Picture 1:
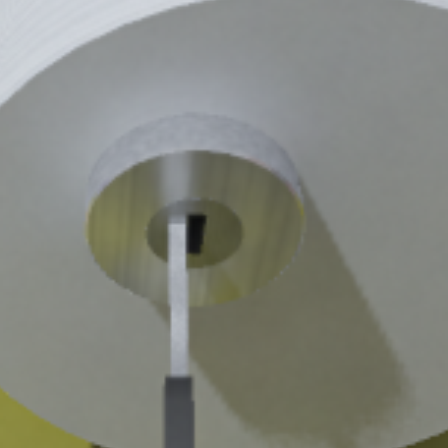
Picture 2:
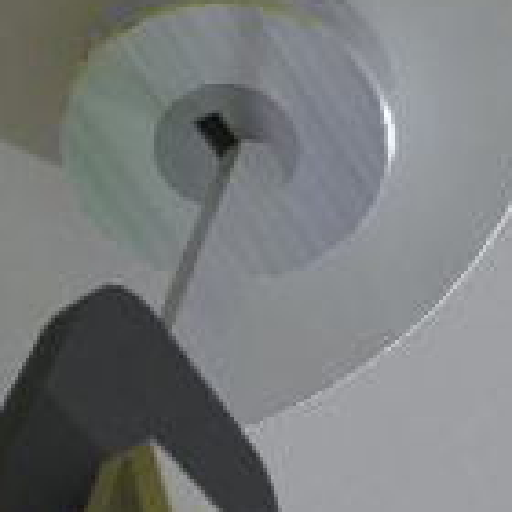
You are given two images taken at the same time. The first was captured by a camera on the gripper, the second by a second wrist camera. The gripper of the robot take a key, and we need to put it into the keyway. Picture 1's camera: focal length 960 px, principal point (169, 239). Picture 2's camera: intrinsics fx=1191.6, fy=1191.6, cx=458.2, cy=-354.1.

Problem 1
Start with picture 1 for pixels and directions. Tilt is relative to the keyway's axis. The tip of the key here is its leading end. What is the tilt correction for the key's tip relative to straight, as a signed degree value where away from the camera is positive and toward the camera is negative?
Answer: +7°

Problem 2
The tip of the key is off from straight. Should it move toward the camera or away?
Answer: away

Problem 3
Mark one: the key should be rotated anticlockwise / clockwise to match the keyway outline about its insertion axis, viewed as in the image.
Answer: clockwise

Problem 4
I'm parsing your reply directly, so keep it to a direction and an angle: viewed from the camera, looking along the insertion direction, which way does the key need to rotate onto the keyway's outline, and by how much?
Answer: clockwise 6°

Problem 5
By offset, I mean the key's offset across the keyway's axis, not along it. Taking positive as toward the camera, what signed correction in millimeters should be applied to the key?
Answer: -2.5 mm

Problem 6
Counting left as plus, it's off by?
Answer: 2.1 mm

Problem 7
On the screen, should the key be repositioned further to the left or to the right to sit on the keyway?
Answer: It should be repositioned further to the right.

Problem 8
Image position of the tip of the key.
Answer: (177, 222)

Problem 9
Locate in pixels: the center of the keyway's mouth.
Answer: (194, 234)

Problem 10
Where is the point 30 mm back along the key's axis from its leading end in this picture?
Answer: (179, 432)

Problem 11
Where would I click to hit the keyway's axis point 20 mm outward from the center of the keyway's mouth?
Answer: (199, 352)

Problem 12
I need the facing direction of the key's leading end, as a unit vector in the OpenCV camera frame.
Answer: [0.00, -0.79, 0.62]

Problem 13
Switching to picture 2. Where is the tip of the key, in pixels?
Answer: (263, 158)

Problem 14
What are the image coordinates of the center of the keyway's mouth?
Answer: (226, 147)

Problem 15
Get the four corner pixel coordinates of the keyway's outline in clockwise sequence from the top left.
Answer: (192, 121), (217, 109), (260, 173), (235, 185)

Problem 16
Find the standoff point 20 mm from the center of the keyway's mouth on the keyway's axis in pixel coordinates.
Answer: (183, 331)

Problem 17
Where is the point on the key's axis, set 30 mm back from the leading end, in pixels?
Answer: (171, 426)

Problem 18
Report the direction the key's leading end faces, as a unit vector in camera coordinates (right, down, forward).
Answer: [0.03, -0.14, 0.99]

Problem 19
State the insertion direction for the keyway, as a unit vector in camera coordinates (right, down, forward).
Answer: [-0.03, -0.25, 0.97]

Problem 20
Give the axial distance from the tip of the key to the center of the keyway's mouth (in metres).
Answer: 0.0003 m

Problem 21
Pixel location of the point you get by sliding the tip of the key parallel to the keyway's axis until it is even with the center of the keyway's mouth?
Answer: (263, 155)

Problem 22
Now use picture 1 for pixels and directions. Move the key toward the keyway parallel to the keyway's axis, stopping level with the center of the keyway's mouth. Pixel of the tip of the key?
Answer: (177, 220)

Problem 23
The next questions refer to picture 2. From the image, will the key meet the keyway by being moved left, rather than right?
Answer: Yes

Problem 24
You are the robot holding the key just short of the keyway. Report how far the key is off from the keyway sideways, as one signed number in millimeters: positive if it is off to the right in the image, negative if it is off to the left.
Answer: +3.3 mm

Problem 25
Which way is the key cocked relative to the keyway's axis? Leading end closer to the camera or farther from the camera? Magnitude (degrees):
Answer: farther, 6 degrees
